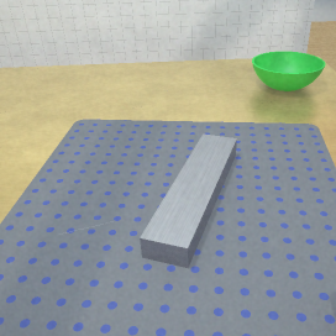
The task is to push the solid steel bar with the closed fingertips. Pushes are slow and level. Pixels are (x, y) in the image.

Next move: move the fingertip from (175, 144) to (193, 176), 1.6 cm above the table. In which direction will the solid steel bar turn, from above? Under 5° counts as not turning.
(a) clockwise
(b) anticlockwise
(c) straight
a
